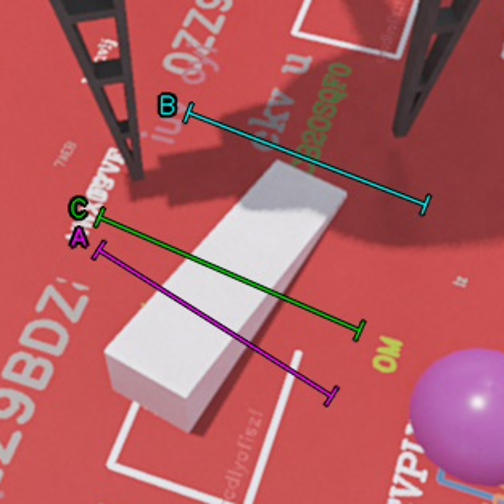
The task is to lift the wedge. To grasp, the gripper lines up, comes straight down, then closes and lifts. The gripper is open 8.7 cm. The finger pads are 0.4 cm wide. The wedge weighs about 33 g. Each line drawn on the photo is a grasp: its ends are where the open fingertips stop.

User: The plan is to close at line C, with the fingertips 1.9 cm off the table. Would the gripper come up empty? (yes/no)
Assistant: yes
